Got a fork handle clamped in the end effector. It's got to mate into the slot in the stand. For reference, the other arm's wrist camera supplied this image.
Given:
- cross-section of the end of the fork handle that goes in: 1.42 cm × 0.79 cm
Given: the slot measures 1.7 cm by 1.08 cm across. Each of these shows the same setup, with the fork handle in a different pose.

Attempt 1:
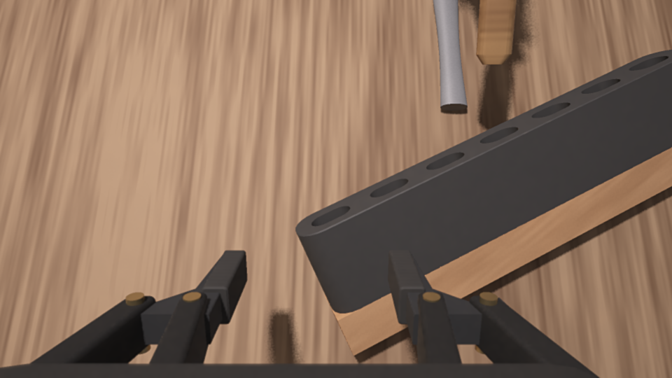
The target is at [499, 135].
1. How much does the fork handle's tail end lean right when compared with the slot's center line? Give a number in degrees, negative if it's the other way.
+19.7

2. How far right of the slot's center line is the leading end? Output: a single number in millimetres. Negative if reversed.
+5.3

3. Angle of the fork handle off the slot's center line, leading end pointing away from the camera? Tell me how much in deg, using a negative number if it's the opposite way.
-8.9

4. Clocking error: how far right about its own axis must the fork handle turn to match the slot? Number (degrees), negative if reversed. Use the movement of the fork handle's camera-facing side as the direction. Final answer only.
+31.0

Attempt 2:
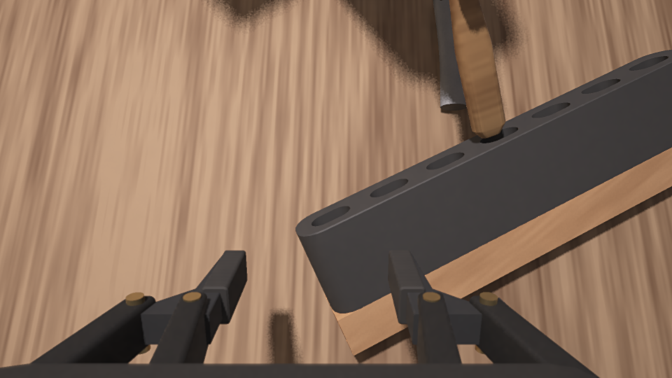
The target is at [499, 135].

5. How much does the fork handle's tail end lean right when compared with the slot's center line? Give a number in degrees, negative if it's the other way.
+4.5

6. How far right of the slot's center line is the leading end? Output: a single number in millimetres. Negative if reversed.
-3.2

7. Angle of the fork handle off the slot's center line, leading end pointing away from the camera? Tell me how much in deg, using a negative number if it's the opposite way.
+7.7

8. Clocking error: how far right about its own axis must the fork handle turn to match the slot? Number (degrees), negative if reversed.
+12.8

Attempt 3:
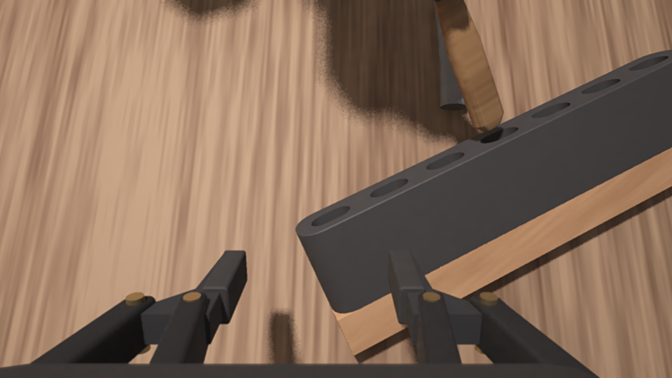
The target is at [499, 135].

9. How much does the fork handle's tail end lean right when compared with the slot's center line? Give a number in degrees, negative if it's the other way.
-2.0

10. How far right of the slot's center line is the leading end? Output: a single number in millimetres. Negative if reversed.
-2.1

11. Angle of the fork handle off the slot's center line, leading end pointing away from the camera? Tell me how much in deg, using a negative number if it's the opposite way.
+10.6

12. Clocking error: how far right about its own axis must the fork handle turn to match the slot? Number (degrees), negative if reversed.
+0.7

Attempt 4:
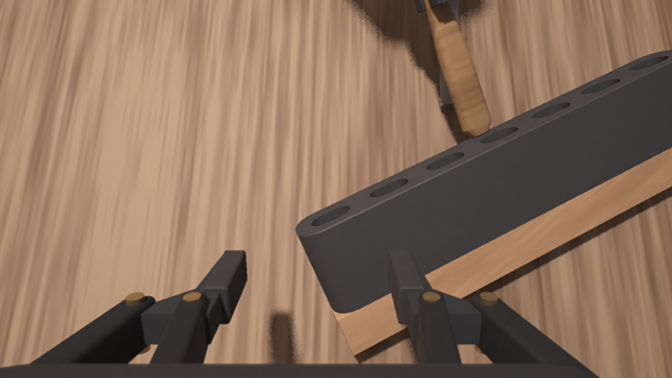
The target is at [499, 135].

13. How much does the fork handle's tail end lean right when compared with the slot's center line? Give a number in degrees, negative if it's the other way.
-1.6

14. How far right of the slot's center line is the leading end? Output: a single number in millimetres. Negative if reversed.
-7.5

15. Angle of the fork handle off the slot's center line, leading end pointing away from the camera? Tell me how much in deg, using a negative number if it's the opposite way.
-4.8

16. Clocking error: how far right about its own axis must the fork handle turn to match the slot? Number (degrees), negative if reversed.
0.0

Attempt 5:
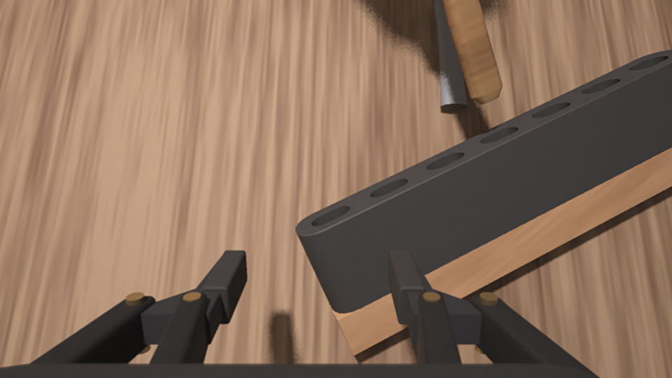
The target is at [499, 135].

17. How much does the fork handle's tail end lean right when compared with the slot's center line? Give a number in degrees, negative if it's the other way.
0.0

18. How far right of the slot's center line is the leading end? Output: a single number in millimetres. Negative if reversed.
0.0

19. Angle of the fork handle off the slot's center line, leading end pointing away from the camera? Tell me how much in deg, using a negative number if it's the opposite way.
0.0

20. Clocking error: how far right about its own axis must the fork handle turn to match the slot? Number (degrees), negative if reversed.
0.0

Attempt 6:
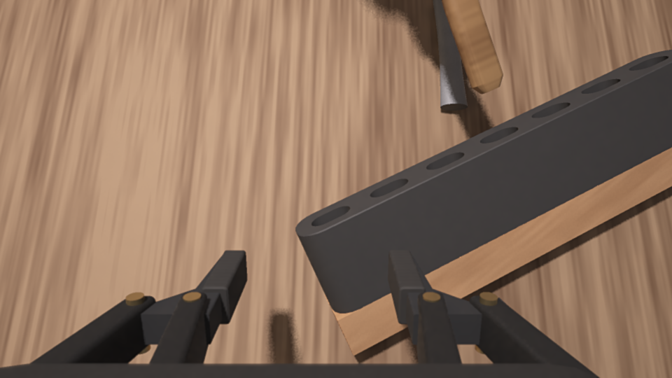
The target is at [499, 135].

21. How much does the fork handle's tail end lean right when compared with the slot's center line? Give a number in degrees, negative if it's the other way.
-2.6

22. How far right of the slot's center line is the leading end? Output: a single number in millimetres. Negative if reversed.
+1.6

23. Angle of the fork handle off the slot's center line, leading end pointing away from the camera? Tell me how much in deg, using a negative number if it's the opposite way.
-4.9

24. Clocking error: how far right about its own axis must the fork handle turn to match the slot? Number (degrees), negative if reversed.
0.0
